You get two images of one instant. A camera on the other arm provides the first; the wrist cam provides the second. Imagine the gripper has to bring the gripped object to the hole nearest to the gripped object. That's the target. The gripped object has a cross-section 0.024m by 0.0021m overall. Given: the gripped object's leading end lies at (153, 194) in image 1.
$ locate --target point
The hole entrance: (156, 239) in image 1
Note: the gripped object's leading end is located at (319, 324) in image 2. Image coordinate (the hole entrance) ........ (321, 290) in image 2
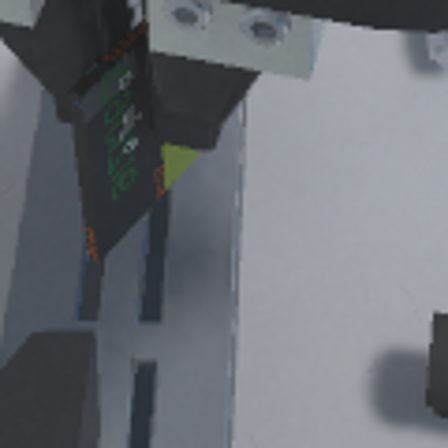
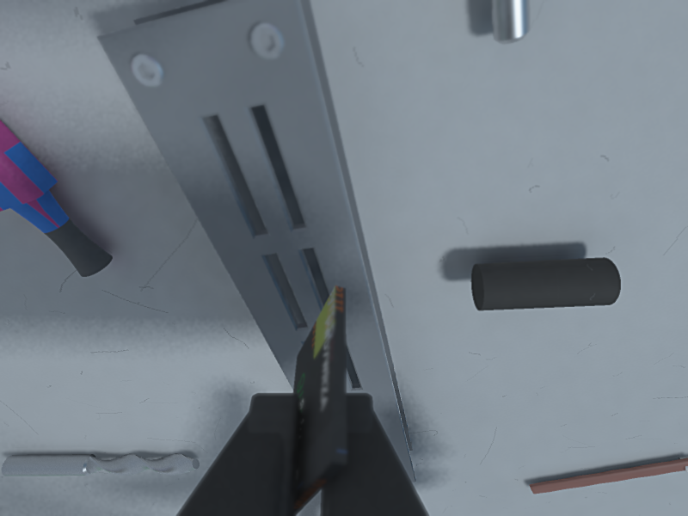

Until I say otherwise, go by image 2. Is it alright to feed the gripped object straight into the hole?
Not yet. Roll the gripped object 34° counterclockwise, as seen from its back end. Then slide it straight in.
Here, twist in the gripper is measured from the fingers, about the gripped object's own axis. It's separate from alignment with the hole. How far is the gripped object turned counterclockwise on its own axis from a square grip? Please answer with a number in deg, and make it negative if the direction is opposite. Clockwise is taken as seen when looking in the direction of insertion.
-22
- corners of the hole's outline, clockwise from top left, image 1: (153, 163), (172, 164), (159, 321), (138, 320)
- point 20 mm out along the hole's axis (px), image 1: (146, 145)
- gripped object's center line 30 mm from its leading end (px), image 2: (309, 480)
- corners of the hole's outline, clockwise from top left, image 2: (300, 250), (312, 248), (339, 324), (328, 325)
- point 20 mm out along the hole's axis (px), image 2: (314, 366)
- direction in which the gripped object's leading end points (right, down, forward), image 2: [0.00, -0.65, 0.76]
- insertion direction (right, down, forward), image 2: [0.02, -0.65, 0.76]
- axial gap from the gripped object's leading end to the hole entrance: 9.8 mm
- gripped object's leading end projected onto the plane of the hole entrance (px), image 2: (322, 290)
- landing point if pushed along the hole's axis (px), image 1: (157, 239)
